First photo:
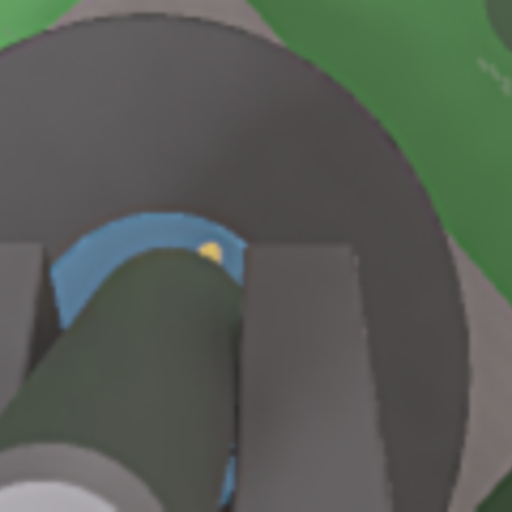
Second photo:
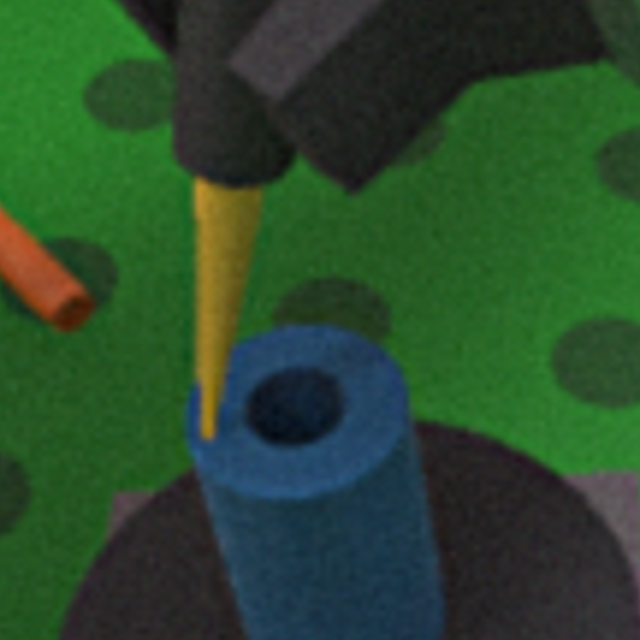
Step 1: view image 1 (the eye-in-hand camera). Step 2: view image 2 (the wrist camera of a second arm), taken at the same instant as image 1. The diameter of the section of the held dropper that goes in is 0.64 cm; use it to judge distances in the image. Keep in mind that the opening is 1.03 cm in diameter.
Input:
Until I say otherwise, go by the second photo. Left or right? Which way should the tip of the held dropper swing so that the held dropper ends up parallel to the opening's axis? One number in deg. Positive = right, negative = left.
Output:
+15

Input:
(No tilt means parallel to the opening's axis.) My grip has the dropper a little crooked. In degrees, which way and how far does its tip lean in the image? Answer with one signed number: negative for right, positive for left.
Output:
15°

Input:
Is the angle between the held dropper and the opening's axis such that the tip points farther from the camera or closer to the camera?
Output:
closer

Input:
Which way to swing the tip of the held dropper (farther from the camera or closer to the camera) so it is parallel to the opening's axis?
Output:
farther

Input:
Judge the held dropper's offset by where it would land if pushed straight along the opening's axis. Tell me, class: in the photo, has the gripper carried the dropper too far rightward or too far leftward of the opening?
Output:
It has carried it too far leftward.

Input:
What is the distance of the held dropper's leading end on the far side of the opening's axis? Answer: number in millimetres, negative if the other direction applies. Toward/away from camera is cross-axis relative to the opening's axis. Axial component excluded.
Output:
-0.9
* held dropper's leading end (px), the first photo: (211, 250)
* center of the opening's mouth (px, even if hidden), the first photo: (156, 362)
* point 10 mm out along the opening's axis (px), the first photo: (156, 354)
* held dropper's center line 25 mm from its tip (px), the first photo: (182, 311)
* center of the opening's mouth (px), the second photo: (296, 406)
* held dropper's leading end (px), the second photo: (207, 434)
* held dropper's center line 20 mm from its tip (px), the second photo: (222, 276)
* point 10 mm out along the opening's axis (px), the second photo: (279, 338)
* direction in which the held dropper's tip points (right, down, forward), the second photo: [-0.16, 0.70, 0.70]
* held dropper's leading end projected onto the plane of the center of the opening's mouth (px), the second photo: (208, 436)
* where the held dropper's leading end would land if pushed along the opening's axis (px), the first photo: (211, 251)

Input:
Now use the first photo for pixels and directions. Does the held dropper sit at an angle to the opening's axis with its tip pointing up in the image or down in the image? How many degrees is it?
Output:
15° up

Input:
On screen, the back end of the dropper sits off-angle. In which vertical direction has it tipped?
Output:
Down
